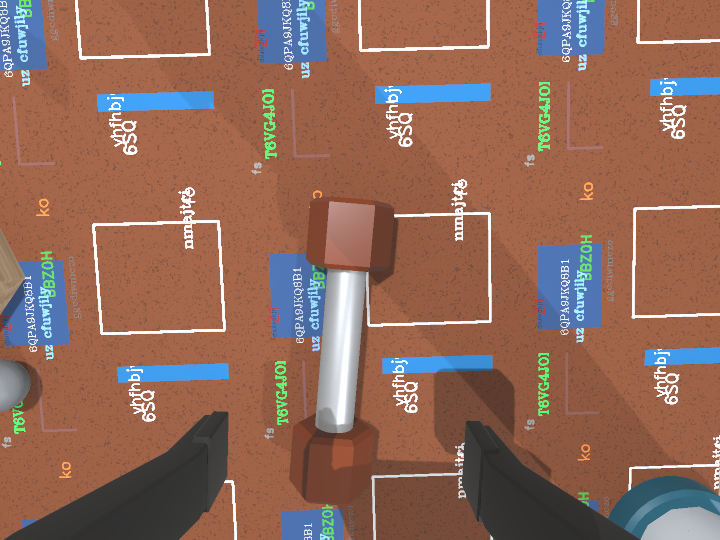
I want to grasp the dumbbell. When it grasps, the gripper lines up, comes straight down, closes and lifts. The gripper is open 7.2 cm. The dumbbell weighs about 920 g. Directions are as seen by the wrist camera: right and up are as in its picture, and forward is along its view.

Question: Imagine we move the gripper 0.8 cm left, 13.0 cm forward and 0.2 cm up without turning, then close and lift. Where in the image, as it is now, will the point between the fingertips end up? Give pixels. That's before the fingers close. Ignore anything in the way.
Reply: (339, 359)

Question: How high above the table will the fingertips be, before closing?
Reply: 4.0 cm

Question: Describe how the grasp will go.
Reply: The fingers miss it, and close on air.

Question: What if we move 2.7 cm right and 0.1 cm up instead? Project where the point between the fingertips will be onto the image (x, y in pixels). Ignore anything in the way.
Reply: (435, 447)

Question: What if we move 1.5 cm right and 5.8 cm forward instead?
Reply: (385, 397)

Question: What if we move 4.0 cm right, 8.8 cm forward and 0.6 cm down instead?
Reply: (432, 393)
